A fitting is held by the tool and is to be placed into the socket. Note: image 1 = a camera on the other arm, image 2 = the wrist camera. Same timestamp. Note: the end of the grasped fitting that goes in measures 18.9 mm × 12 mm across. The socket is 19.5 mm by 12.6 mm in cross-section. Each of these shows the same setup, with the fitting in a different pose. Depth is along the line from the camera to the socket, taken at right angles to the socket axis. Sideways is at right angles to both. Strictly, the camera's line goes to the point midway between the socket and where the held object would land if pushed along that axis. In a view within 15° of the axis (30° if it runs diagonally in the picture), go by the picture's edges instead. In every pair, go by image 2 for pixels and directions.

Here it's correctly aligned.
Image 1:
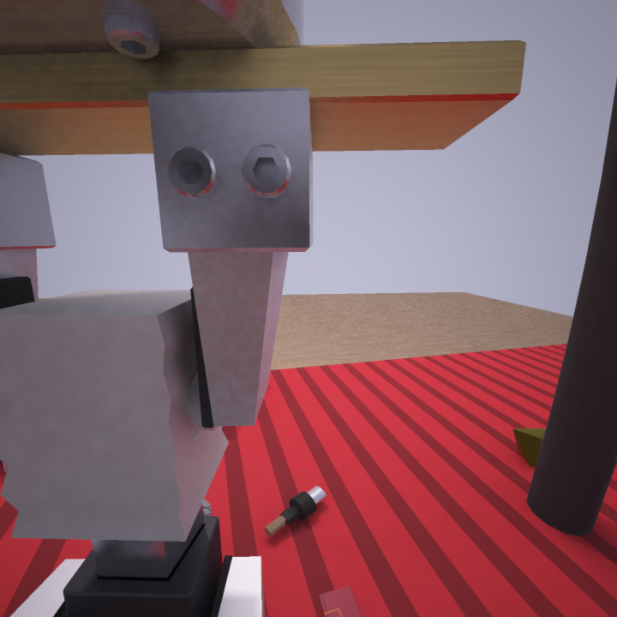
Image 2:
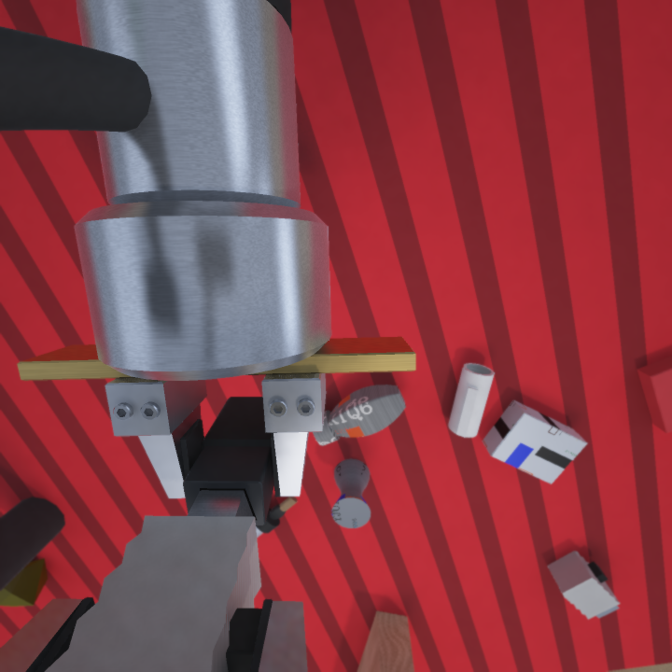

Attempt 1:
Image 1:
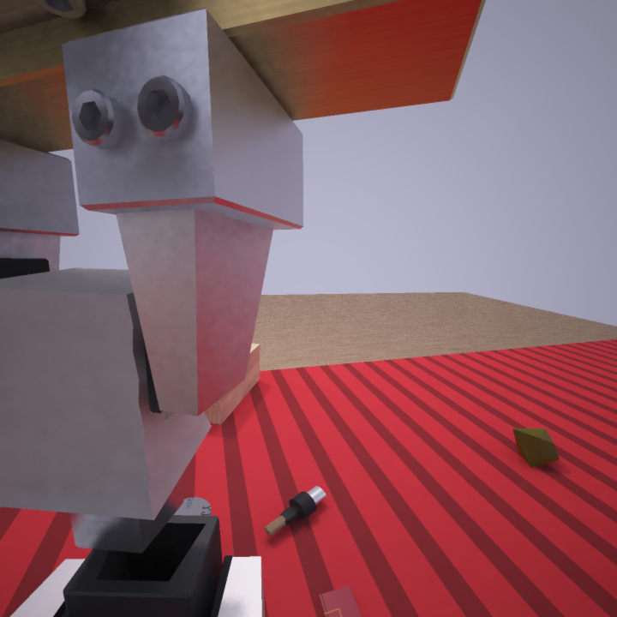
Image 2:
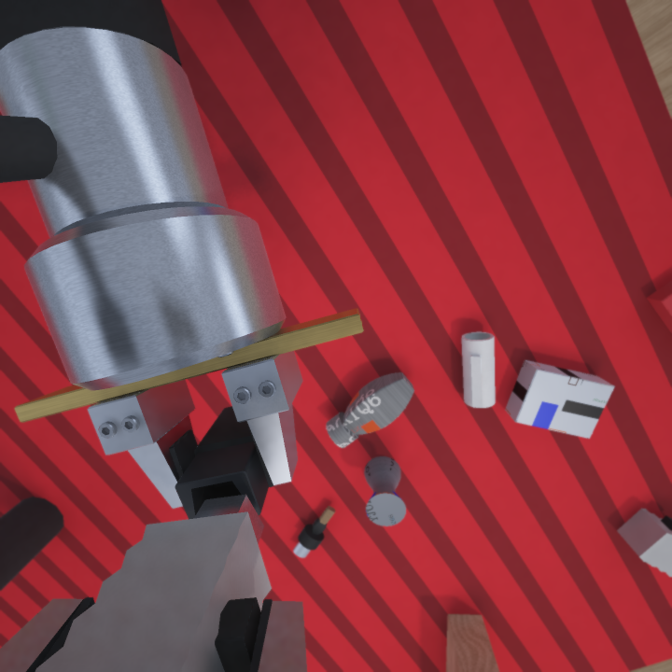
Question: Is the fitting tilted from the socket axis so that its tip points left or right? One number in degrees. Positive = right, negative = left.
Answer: 3
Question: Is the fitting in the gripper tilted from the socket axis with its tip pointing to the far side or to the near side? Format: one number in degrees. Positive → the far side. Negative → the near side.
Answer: 0
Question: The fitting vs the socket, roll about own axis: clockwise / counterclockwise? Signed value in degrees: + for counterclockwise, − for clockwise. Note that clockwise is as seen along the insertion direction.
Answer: -2
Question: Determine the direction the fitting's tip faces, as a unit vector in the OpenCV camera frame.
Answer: [0.06, -0.25, 0.97]
